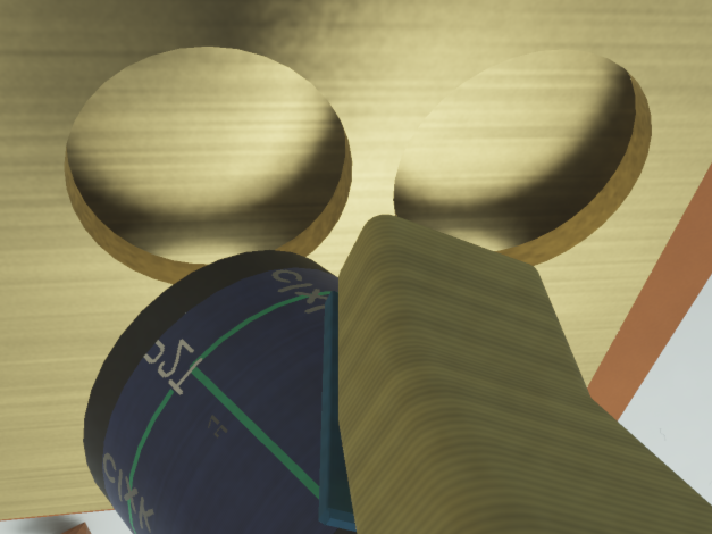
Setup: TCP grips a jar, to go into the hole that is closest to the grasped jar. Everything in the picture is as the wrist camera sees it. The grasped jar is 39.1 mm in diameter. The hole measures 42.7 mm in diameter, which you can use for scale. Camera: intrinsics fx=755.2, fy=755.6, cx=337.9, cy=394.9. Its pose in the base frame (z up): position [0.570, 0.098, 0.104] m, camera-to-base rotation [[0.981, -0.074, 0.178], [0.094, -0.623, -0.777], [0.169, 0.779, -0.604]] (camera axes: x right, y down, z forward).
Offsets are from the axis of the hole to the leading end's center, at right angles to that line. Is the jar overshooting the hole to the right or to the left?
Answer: left
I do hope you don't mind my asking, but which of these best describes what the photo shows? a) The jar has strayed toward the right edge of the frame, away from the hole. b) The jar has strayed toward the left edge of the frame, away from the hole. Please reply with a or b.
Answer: b
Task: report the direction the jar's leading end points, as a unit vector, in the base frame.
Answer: [-0.47, -0.17, -0.86]
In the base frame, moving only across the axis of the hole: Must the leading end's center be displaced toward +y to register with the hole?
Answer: yes
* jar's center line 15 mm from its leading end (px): (293, 452)
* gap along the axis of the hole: 35.2 mm
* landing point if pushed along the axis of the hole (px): (206, 211)
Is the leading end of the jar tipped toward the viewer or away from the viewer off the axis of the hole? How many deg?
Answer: away, 10°
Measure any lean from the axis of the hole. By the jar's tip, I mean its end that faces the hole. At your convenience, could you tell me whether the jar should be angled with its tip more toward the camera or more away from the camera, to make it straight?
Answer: Toward
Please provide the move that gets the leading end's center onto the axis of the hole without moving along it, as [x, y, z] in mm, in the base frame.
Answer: [1.3, 4.8, 0.0]
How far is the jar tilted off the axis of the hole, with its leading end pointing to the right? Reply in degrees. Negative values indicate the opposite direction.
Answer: -29
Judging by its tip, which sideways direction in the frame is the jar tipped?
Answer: Left
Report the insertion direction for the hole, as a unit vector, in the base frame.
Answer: [0.00, 0.00, -1.00]
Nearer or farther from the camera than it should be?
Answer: farther
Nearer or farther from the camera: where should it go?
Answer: nearer
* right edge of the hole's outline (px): (352, 175)
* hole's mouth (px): (213, 184)
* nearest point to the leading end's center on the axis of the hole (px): (233, 359)
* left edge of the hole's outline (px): (68, 194)
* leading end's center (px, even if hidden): (223, 385)
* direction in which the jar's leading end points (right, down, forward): [-0.63, -0.53, 0.57]
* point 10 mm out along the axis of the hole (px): (218, 227)
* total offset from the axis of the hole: 5.0 mm
